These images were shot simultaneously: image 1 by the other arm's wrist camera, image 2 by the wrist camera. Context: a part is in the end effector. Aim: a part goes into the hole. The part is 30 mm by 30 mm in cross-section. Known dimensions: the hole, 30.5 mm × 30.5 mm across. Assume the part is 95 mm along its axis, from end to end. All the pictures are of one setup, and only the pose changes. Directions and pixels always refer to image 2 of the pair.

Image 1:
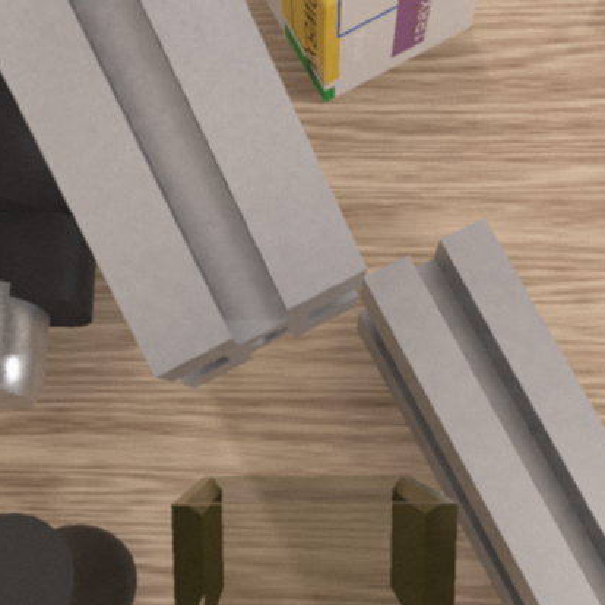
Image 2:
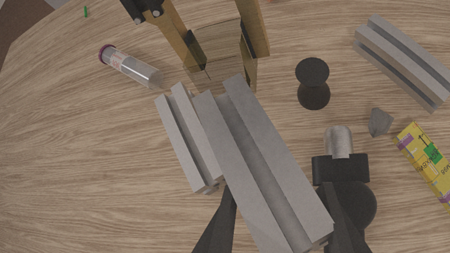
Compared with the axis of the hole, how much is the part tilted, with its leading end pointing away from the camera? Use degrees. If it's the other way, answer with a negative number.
10
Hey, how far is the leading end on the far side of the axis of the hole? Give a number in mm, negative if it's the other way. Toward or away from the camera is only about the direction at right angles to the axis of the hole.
-6
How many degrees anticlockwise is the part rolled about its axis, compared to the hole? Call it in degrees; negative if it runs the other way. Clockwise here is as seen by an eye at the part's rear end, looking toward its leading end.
-2
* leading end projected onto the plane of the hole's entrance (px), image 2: [227, 74]
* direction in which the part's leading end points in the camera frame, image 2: [-0.46, -0.77, 0.44]

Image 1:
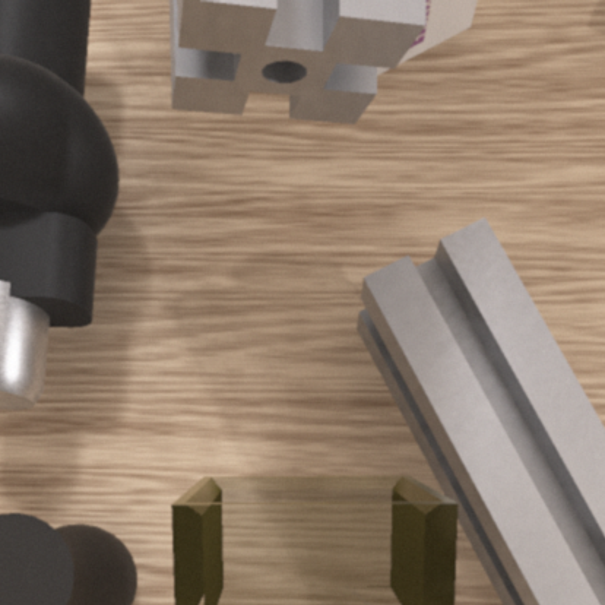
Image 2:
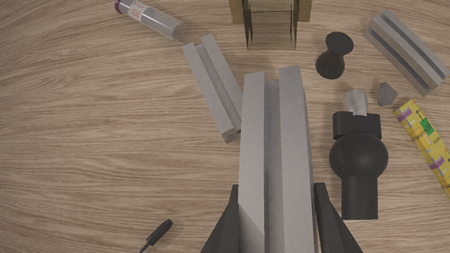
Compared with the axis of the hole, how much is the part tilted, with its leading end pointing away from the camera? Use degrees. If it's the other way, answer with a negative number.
-1
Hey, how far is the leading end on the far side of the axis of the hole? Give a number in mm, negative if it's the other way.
-2
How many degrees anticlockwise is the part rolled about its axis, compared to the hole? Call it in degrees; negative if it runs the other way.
11
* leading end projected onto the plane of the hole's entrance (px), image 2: [276, 28]
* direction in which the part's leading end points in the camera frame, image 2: [-0.03, -0.90, 0.43]

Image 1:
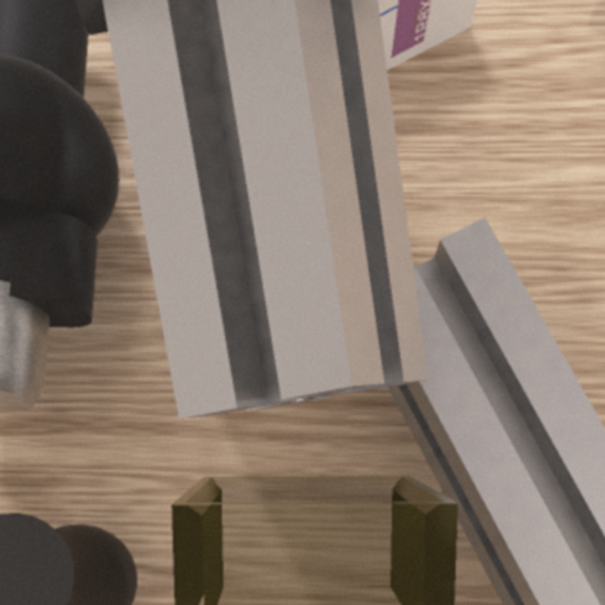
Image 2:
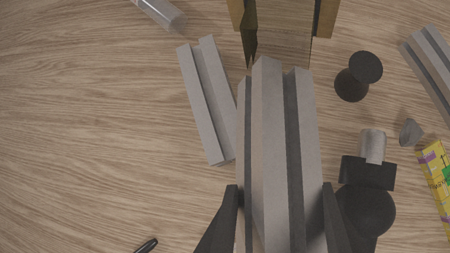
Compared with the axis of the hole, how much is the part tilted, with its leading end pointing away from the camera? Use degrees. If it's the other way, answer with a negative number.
0
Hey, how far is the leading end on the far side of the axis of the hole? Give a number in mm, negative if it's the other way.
6
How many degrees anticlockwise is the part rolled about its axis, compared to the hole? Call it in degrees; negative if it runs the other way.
-31
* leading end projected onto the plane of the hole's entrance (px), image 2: [276, 59]
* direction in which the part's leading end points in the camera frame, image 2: [-0.04, -0.96, 0.29]

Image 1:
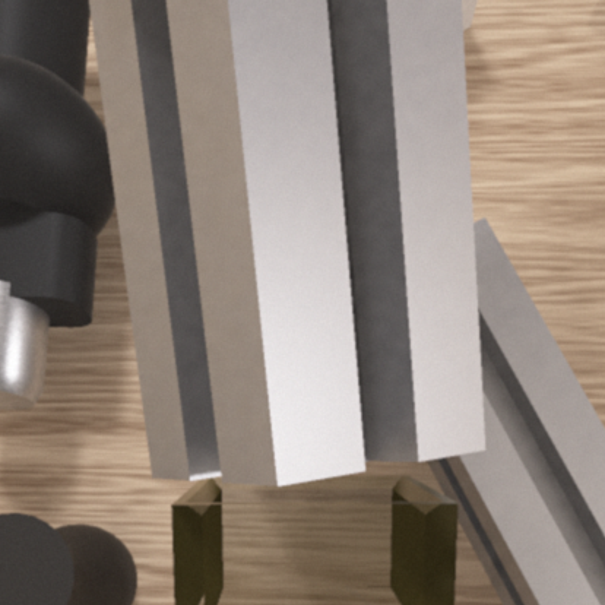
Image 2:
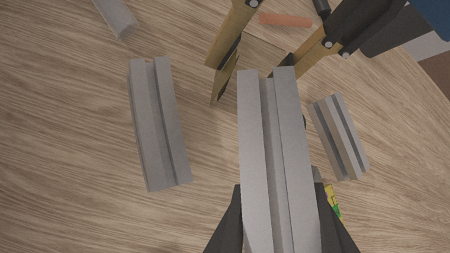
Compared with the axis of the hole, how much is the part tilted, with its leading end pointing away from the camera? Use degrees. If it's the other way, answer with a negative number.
-3
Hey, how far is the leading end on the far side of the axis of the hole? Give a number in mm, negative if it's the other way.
-19
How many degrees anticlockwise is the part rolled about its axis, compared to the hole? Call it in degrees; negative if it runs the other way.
34
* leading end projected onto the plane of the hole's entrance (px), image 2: [266, 79]
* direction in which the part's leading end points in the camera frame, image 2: [-0.10, -0.91, 0.40]

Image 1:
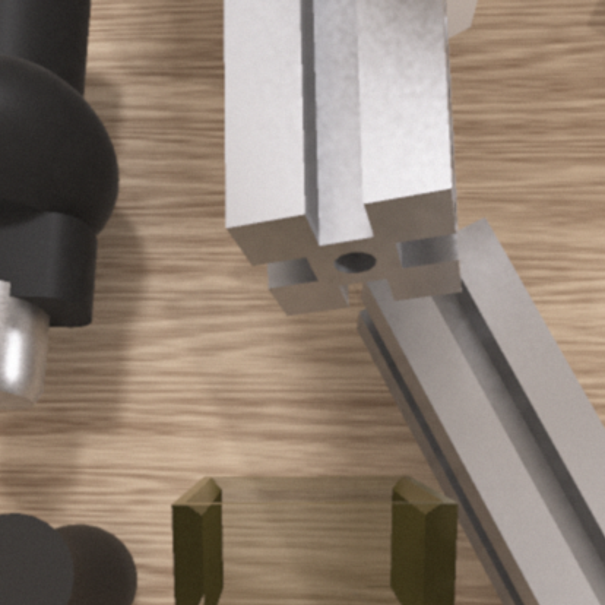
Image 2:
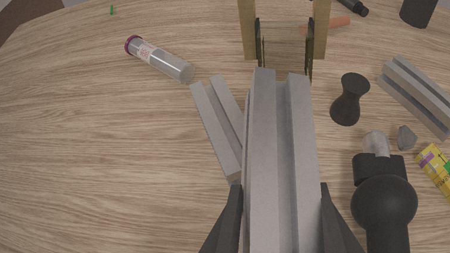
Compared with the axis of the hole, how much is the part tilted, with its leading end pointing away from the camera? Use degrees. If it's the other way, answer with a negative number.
-17
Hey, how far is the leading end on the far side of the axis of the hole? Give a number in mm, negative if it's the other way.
1
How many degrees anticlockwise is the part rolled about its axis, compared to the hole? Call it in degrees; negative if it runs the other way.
-16
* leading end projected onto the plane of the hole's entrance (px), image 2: [275, 64]
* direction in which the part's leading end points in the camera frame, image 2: [-0.03, -0.89, 0.45]
